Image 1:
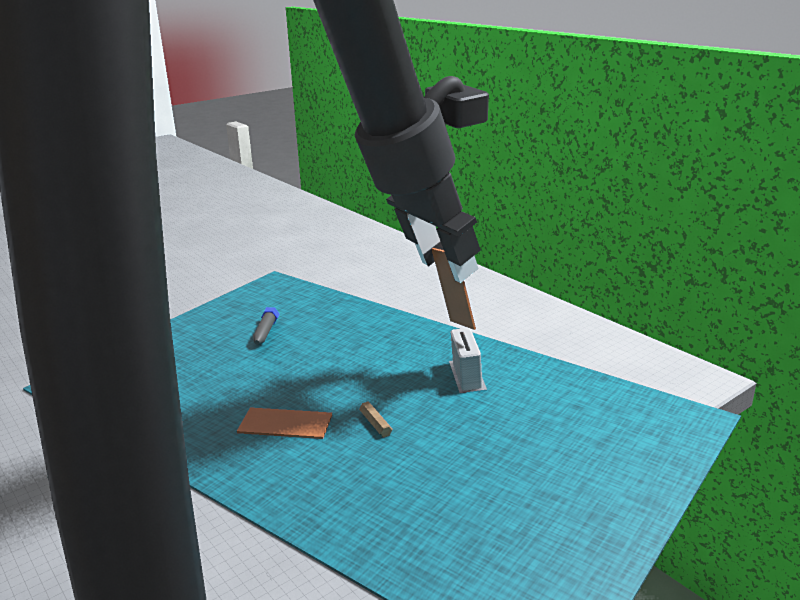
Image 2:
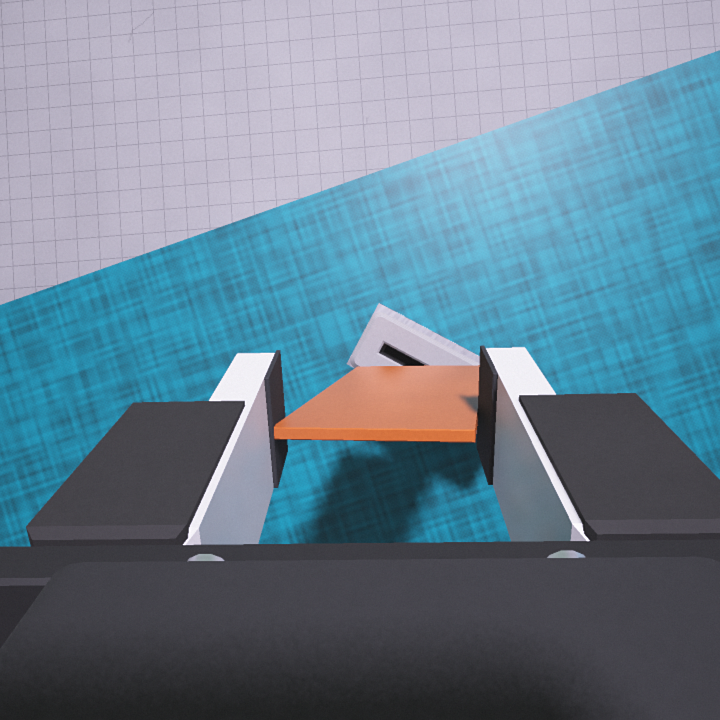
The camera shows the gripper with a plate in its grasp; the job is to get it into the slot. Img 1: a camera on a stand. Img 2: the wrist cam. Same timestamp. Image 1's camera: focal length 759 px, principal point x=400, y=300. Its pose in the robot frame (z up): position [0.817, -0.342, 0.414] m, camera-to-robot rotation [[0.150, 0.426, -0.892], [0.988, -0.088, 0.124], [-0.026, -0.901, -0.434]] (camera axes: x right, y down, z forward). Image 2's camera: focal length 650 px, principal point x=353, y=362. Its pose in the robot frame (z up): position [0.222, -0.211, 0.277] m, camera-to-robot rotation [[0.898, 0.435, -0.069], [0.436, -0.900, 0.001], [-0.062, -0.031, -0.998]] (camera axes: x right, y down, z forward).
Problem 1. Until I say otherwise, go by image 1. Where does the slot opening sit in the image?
x=464, y=340

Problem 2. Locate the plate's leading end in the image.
x=462, y=325

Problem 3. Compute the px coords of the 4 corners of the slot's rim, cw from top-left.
x=459, y=331, x=462, y=331, x=470, y=350, x=466, y=350

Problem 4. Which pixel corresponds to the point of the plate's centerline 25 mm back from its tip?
x=456, y=300

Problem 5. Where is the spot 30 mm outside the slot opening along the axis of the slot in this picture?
x=462, y=311

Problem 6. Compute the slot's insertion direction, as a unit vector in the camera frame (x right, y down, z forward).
[0.10, 0.89, 0.44]

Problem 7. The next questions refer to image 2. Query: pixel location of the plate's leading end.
x=419, y=369

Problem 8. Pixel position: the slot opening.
x=434, y=376

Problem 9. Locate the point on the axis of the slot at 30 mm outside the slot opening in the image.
x=438, y=382

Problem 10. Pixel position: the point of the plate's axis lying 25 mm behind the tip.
x=407, y=385

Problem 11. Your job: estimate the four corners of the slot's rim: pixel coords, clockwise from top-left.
x=383, y=342, x=491, y=400, x=486, y=410, x=378, y=352

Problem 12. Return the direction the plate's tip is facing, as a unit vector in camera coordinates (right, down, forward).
[0.21, -0.14, 0.97]

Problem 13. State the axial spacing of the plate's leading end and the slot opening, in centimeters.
1.33 cm

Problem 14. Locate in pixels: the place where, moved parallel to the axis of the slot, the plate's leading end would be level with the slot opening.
x=419, y=367

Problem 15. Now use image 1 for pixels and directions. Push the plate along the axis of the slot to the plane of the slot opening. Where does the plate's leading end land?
x=463, y=338

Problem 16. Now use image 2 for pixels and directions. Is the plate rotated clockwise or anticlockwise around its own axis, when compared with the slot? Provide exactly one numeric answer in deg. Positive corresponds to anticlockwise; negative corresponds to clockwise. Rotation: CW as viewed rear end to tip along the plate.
29

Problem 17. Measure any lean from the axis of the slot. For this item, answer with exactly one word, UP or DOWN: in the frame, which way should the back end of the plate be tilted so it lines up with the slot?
UP

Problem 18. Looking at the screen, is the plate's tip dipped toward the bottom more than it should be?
No

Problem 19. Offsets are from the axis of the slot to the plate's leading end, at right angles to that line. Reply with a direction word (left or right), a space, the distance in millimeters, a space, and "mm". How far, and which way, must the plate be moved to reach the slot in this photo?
right 4.5 mm

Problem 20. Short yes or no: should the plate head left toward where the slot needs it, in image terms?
No

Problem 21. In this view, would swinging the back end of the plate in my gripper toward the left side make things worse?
Yes

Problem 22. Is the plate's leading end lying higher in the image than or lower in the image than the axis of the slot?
higher

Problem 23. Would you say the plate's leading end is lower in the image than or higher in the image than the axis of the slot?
higher

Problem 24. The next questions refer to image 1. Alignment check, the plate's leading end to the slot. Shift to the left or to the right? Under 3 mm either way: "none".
none

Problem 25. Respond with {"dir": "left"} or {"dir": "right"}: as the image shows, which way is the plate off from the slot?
{"dir": "left"}
